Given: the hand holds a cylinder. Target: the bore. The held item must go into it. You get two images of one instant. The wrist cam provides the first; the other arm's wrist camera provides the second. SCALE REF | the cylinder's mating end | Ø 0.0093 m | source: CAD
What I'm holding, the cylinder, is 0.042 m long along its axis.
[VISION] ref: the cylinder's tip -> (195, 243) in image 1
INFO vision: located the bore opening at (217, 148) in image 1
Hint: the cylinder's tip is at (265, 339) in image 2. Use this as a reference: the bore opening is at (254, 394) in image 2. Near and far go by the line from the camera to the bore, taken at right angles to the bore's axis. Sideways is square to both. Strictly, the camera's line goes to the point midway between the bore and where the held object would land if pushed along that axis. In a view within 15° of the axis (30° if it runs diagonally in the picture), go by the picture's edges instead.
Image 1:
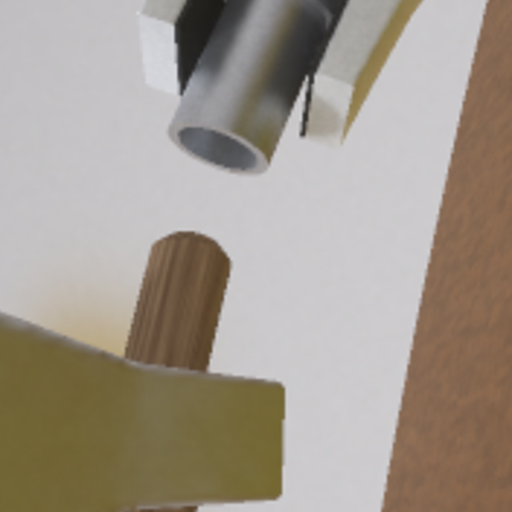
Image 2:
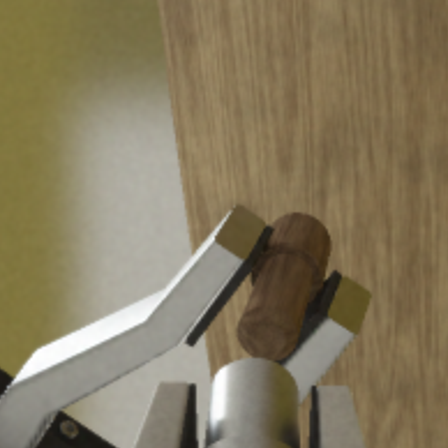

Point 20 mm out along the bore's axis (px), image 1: (152, 312)
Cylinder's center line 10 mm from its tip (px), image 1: (174, 326)
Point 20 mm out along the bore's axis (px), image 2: (258, 322)
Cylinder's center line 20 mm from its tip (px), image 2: (283, 287)
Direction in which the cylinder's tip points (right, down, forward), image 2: [-0.12, 0.26, -0.96]
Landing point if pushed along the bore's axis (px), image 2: (264, 377)
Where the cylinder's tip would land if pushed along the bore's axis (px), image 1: (228, 162)

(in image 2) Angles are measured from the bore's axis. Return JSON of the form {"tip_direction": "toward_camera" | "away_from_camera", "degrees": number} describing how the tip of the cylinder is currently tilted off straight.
{"tip_direction": "toward_camera", "degrees": 5}

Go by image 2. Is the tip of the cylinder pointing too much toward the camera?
Yes

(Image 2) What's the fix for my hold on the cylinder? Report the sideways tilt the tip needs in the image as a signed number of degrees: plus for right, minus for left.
8°

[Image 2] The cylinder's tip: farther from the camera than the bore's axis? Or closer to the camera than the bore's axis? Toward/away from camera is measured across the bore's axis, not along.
Closer

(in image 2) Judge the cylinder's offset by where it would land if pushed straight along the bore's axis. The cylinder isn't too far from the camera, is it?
No, it isn't.

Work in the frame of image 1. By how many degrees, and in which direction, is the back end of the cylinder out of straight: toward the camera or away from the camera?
6°, toward the camera
